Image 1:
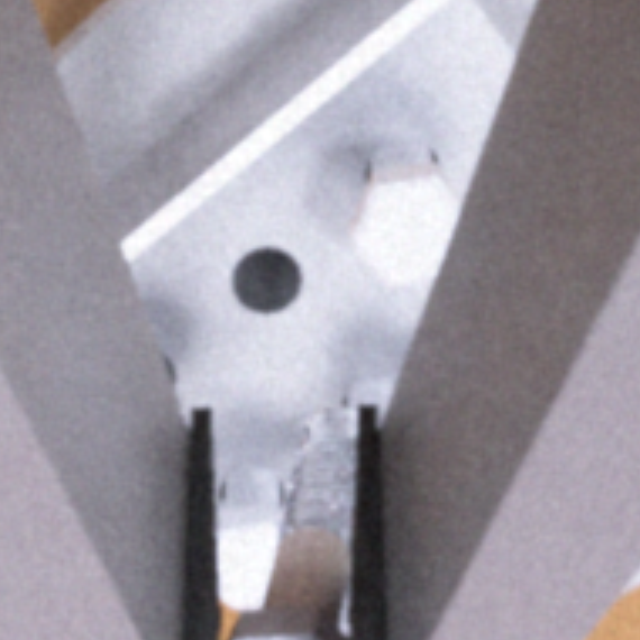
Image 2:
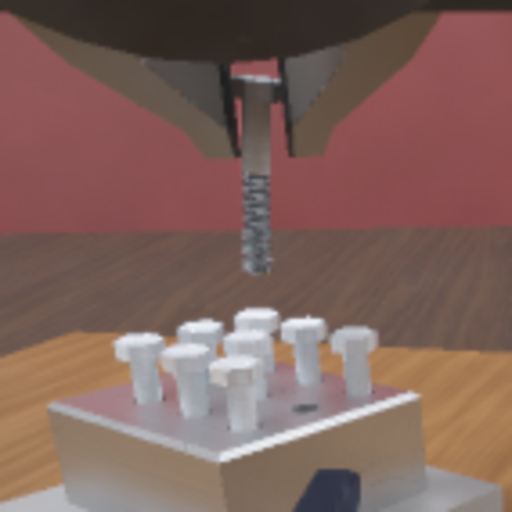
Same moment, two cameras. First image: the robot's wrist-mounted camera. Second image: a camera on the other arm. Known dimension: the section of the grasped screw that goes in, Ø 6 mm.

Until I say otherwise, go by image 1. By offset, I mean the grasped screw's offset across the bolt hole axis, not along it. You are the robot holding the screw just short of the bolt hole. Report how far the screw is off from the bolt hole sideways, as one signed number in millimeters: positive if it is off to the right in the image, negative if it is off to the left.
+6.3 mm
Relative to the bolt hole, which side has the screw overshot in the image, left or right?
Right
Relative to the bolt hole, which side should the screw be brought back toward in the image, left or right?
Left
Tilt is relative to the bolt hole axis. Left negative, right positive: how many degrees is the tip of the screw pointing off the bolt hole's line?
7°
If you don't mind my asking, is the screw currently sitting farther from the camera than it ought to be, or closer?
farther
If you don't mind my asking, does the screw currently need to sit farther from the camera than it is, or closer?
closer
